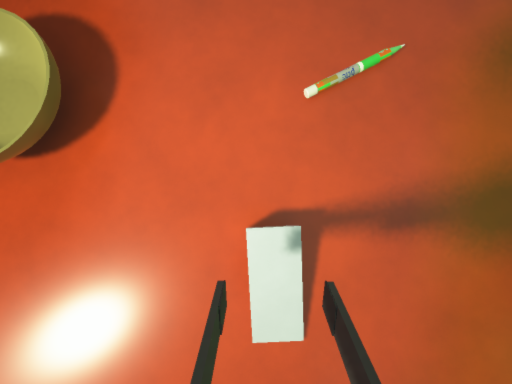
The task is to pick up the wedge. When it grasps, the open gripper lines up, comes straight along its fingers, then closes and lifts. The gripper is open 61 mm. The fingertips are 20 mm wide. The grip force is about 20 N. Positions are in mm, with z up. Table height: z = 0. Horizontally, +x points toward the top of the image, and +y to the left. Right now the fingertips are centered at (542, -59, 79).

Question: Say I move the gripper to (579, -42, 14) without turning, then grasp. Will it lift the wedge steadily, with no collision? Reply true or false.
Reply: false

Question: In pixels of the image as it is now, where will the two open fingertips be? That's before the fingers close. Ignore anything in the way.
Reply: (219, 230) and (283, 230)
